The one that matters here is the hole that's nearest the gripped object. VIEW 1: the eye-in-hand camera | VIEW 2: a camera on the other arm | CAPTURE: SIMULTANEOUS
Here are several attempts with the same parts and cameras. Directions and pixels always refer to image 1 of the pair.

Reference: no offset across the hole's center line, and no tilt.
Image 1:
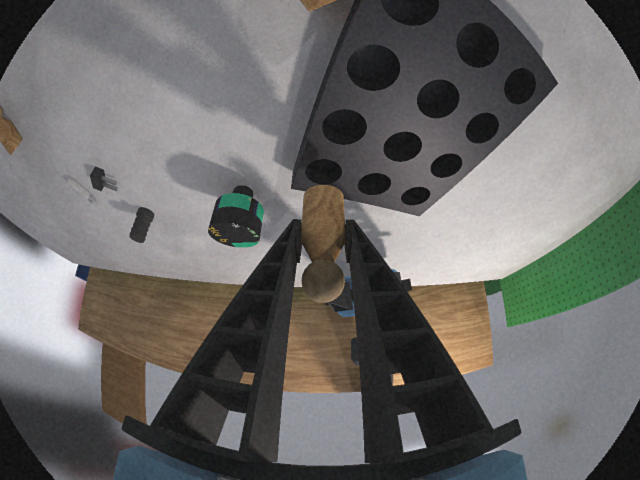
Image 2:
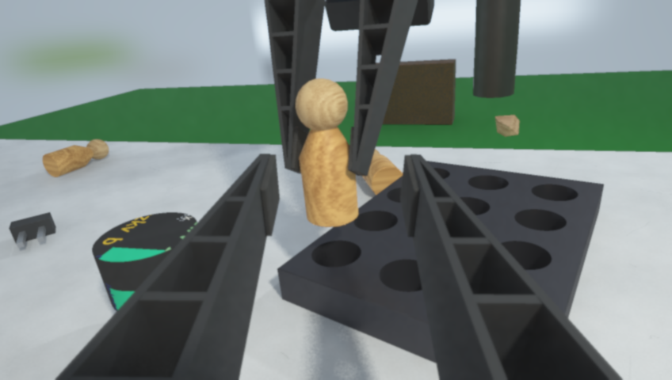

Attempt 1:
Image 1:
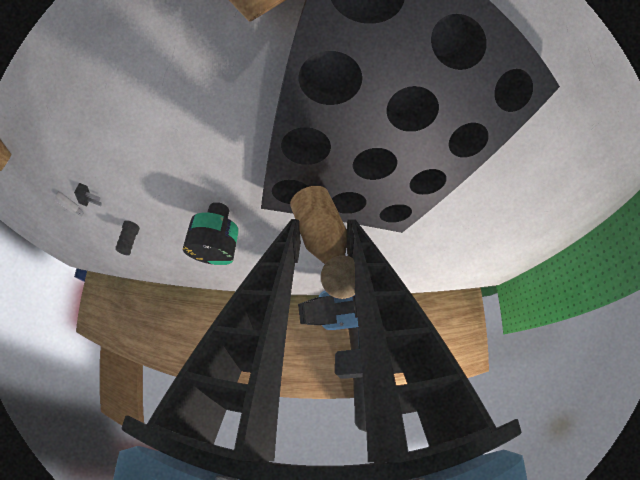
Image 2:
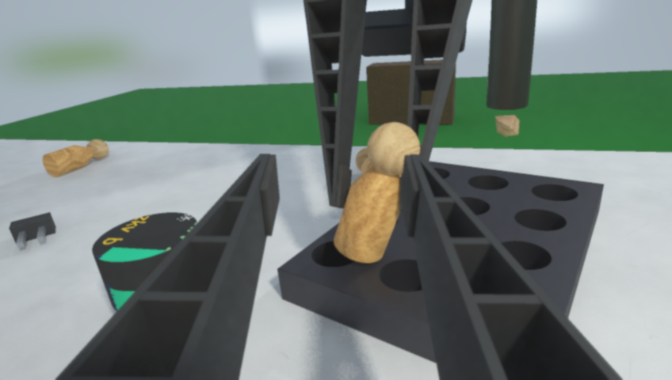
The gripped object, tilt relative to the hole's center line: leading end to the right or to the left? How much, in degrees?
left, 20°

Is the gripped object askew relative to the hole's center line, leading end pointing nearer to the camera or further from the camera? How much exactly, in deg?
further, 4°
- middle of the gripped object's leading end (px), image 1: (309, 199)
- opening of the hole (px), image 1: (291, 192)
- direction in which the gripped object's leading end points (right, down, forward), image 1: [-0.34, -0.83, 0.44]
